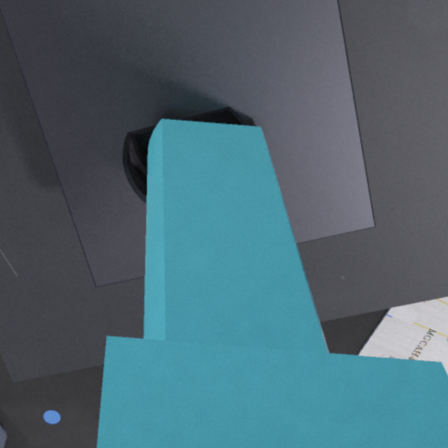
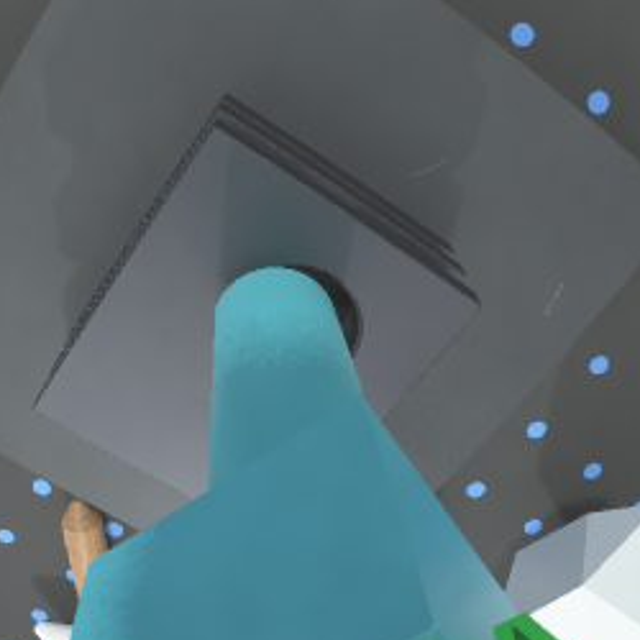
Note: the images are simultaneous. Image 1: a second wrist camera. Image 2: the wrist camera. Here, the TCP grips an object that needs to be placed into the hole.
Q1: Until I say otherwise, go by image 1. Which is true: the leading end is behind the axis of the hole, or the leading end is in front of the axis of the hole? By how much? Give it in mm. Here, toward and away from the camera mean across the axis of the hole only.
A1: 1.7 mm in front
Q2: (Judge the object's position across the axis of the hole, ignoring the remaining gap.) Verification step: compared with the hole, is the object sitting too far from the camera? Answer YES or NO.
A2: NO
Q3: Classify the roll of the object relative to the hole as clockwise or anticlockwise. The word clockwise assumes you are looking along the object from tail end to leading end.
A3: clockwise
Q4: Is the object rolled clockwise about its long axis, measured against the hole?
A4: yes
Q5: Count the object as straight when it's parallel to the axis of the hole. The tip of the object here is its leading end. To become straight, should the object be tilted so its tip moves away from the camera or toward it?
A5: It should be tilted so its tip moves away from the camera.
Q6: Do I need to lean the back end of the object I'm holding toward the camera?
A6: Yes.
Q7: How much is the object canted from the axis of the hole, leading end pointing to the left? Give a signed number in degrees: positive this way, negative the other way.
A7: 2
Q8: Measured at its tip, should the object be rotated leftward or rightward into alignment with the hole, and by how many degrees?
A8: Rightward, 2°
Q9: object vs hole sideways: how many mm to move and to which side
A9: 4.1 mm, left
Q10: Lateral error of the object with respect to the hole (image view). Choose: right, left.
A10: Right
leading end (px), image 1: [206, 153]
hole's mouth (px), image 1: [188, 158]
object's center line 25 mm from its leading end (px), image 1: [214, 211]
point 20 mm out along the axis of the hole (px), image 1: [188, 192]
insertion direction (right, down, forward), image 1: [0.07, -0.42, 0.90]
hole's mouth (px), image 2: [293, 329]
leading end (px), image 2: [274, 327]
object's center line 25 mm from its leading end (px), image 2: [281, 376]
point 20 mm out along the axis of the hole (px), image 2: [295, 376]
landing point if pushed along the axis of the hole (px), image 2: [274, 321]
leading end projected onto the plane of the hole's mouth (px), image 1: [206, 149]
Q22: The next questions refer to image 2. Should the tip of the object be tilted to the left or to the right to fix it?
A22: The tip should be tilted to the right.
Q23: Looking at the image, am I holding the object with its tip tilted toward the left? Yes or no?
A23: Yes
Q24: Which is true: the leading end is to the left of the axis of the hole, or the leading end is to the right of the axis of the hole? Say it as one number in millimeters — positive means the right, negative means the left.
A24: -4.0
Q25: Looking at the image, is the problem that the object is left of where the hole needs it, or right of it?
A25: It's left of it.
